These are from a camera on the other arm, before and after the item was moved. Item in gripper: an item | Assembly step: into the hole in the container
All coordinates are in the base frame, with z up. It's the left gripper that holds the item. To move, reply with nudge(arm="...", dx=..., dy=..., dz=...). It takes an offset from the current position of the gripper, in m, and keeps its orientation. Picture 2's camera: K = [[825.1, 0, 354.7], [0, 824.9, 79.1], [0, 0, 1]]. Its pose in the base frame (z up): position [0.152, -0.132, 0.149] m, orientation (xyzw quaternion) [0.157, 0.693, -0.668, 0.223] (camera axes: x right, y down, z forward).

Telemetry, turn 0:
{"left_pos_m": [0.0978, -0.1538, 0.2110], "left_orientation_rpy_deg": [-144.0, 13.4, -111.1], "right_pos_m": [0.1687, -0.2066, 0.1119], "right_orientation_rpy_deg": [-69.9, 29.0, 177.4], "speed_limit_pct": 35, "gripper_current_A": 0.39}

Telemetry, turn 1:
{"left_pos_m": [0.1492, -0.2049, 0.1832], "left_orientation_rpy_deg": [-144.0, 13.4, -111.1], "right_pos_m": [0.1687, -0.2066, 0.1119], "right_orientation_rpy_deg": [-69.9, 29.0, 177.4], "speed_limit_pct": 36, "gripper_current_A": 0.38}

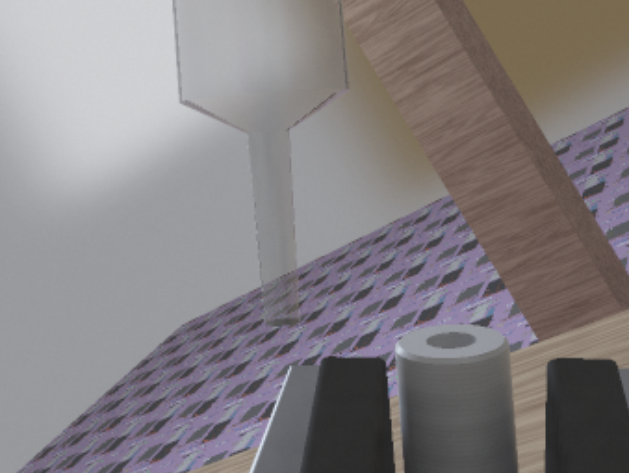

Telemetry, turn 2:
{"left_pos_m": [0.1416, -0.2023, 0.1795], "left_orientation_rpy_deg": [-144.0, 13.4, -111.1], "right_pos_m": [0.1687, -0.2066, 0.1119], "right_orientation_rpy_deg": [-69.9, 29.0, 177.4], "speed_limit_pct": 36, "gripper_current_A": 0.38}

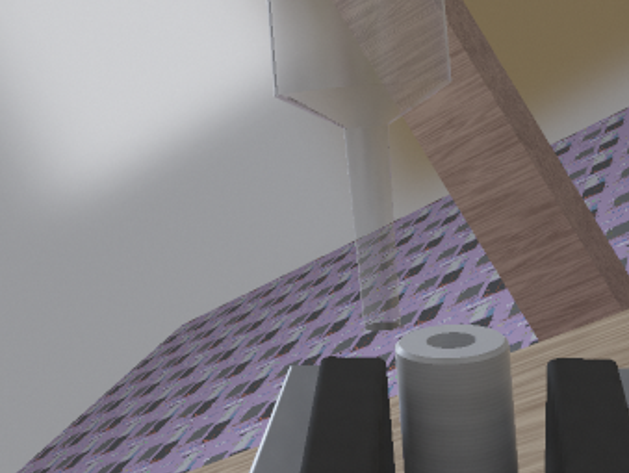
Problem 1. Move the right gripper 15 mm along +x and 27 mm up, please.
nudge(arm="right", dx=0.0150, dy=0.0000, dz=0.0270)

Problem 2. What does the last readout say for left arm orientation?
[-144.0, 13.4, -111.1]

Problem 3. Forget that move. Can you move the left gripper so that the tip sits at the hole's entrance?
nudge(arm="left", dx=-0.0027, dy=-0.0089, dz=-0.0067)
